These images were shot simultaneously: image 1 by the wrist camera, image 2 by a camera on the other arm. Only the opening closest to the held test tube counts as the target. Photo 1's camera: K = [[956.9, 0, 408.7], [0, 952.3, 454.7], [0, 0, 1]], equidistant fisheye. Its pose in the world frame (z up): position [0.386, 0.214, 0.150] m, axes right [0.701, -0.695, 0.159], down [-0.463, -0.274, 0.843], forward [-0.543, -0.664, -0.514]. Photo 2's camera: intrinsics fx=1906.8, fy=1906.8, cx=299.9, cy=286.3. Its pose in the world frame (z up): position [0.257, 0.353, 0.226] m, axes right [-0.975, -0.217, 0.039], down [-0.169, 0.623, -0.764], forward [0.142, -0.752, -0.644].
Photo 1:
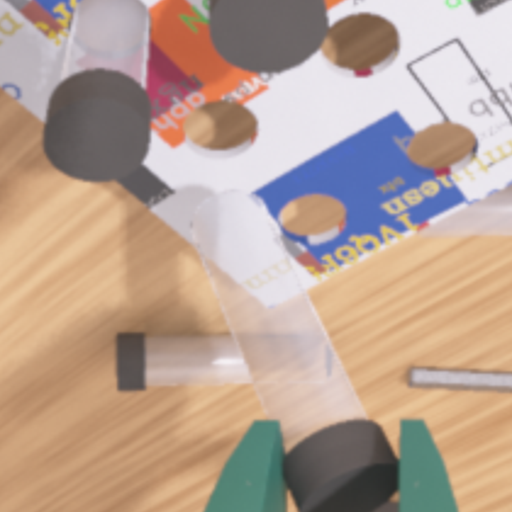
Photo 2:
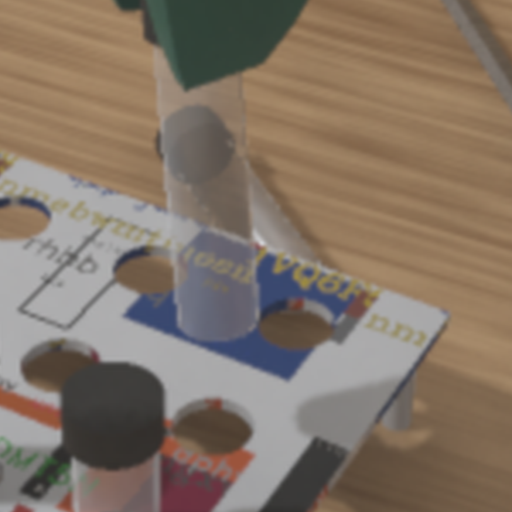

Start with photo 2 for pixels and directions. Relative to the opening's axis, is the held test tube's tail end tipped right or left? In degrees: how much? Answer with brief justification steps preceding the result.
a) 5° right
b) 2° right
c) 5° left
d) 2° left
Leading end at (219, 324)
30 mm back along its center line: (203, 132)
If it were straight, that would be at (221, 158)
The difference has a component of 18.5 px left
At about 7.3 px/mm, that's 18.5 / 7.3 = 2.5 mm
Its tail end leans asin(2.5 / 30) = 5° that way, so its leading end points right
Answer: c
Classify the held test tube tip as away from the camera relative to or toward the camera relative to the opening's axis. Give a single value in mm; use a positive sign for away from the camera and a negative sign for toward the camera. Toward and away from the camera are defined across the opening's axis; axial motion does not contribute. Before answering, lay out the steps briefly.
Photo 2: leading end at (219, 324), opening at (212, 426)
Photo 1: leading end at (225, 215), opening at (220, 130)
Let g be the gap along the axis, d the offset away from photo 2's camera, and s the offset to the right in photo 2
s ≈ 0.7 mm
In photo 2 it looks 14.8 mm out along the axis: 0.72 g + 0.7 d = 14.8
In photo 1 it looks 0.2 mm across the axis (right is positive): 0.91 d - 0.42 s = 0.2
Solving: g = 20.0 mm, d = 0.5 mm
Answer: 0.5
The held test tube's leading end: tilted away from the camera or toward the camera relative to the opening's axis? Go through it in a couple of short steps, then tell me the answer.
Leading end at (219, 324)
30 mm back along its center line: (203, 132)
If it were straight, that would be at (221, 158)
The difference has a component of 31.8 px away from the camera
At about 4.29 px/mm, that's 31.8 / 4.29 = 7.4 mm
Its tail end leans asin(7.4 / 30) = 14° that way, so its leading end points toward the camera
Answer: Toward
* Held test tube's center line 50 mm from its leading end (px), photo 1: (349, 488)
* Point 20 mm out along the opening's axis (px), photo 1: (224, 211)
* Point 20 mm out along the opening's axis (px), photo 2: (214, 327)
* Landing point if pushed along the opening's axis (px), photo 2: (217, 423)
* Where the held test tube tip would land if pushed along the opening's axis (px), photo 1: (222, 134)
